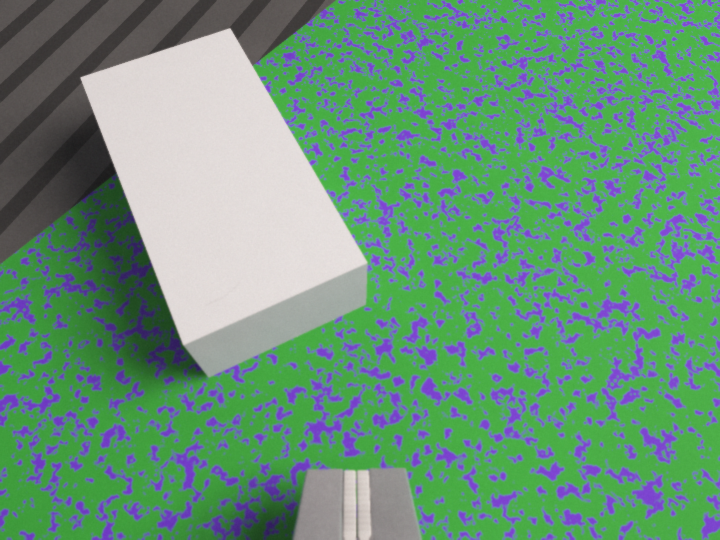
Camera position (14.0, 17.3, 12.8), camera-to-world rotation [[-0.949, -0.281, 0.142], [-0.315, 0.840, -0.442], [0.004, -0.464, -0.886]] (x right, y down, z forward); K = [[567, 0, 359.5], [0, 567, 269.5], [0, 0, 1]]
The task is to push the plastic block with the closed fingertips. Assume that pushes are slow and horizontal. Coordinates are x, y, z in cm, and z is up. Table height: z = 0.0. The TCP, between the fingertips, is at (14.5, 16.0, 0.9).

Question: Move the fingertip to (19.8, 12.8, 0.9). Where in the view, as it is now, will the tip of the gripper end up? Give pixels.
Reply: (186, 277)

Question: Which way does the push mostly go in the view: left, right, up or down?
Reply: up

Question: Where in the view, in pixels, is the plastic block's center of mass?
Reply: (220, 188)

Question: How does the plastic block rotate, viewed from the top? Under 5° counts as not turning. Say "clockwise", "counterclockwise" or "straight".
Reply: clockwise

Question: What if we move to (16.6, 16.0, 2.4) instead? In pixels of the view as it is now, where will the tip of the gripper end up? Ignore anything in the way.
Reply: (245, 442)
